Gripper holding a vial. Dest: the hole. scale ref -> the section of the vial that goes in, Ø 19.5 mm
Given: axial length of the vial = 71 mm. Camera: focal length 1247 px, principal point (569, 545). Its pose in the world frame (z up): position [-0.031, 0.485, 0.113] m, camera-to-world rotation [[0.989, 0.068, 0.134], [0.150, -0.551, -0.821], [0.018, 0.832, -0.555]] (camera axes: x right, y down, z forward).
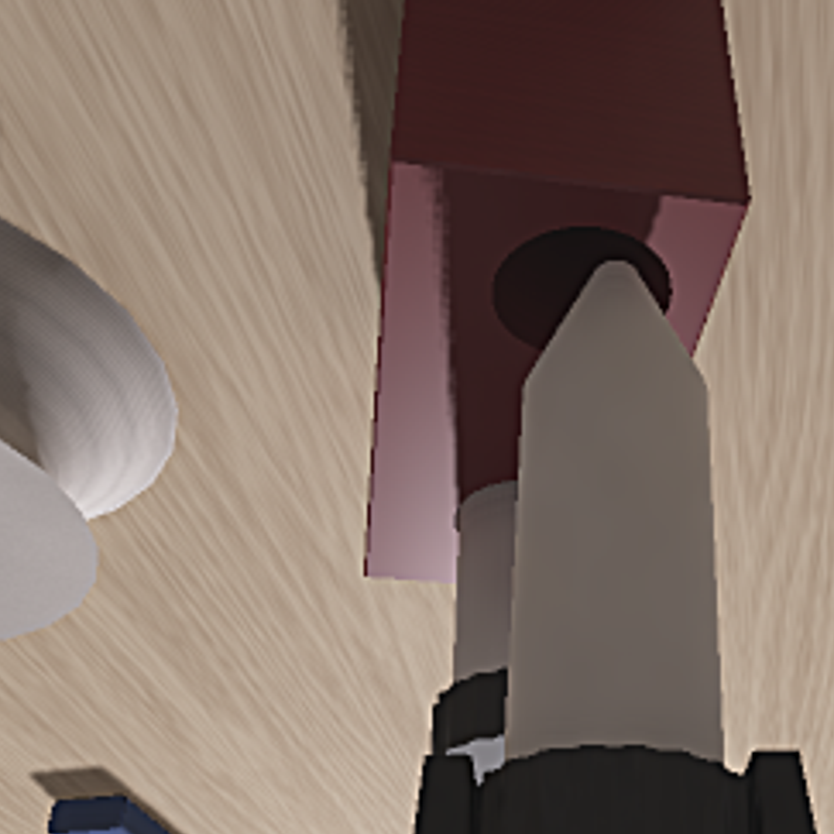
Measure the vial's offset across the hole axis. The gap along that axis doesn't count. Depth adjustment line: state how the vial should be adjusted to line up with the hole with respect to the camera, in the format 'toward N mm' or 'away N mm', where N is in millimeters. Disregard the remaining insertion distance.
away 3.1 mm
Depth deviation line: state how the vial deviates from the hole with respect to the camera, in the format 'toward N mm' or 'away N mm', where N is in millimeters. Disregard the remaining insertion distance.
toward 3.1 mm
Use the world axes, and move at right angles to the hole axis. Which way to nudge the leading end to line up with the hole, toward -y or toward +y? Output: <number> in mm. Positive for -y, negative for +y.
3.8
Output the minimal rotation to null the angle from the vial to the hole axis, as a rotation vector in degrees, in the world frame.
[-3, 2, 0]
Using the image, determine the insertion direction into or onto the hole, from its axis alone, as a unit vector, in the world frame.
[0.00, 0.00, -1.00]
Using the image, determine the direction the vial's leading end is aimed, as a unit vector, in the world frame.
[0.03, 0.04, -1.00]
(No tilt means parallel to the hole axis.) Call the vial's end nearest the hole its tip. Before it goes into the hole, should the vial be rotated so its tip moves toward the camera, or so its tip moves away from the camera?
It should be rotated so its tip moves away from the camera.
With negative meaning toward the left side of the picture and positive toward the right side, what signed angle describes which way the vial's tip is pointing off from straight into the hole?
+2°
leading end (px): (615, 276)
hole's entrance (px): (581, 295)
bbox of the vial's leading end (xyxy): [594, 260, 637, 291]
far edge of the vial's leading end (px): (616, 291)
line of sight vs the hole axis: 45 deg
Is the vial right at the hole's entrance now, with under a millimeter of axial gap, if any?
yes
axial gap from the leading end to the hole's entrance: 0.3 mm
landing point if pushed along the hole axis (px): (615, 274)
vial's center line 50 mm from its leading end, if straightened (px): (636, 669)
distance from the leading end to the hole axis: 5.0 mm
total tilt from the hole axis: 3 deg
